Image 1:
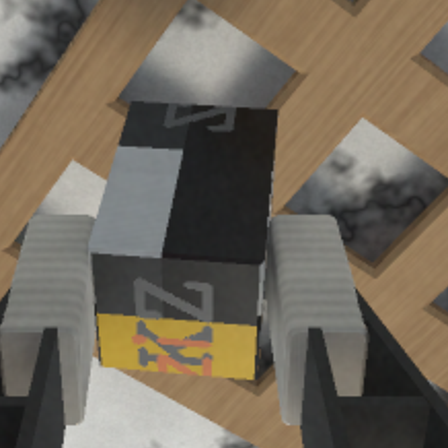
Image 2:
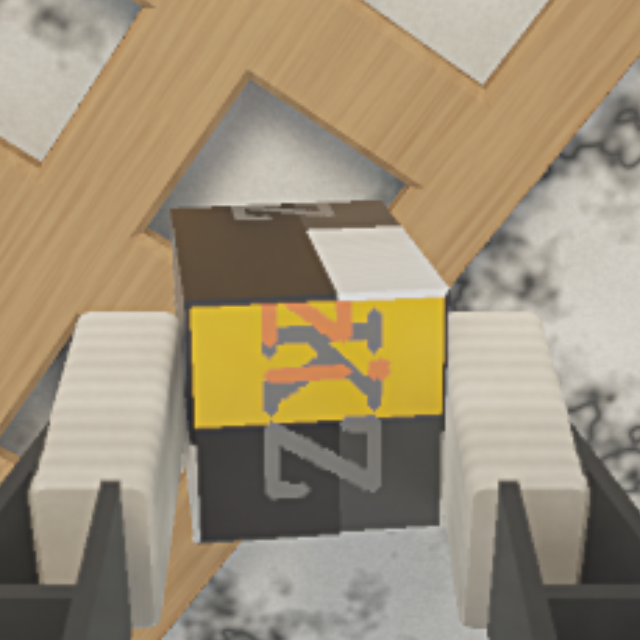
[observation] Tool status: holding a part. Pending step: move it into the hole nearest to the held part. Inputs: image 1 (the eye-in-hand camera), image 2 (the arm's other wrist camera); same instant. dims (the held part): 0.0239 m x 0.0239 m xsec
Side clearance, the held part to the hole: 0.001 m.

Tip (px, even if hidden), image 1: x=204, y=163
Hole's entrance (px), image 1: x=206, y=89
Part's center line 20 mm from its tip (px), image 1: x=190, y=240
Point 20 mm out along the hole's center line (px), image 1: x=205, y=134
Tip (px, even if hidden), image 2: x=278, y=304
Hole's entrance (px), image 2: x=275, y=213
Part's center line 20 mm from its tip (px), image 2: x=298, y=360
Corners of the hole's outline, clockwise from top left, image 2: x=249, y=82, x=411, y=190, x=299, y=333, x=142, y=236
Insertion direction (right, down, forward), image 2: [-0.02, -0.48, 0.88]
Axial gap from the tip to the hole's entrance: 29.5 mm
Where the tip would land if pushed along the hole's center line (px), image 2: x=276, y=207
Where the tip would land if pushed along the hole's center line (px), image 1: x=205, y=93
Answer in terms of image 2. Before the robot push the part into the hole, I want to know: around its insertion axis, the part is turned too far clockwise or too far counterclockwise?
Too far counterclockwise
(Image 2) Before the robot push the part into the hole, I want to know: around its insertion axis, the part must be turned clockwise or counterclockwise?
Clockwise
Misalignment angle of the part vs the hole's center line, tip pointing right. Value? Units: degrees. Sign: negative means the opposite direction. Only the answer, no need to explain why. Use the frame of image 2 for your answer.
-6
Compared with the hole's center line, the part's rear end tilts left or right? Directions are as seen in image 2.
Right
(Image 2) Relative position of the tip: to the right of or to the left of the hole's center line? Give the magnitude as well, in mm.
0.1 mm right
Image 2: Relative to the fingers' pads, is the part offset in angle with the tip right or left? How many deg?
7° left
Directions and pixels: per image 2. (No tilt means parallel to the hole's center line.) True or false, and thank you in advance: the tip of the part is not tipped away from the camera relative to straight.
False
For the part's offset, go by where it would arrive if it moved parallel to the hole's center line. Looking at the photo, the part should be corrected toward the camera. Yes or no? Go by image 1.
Yes
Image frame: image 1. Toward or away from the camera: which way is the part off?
Away from the camera
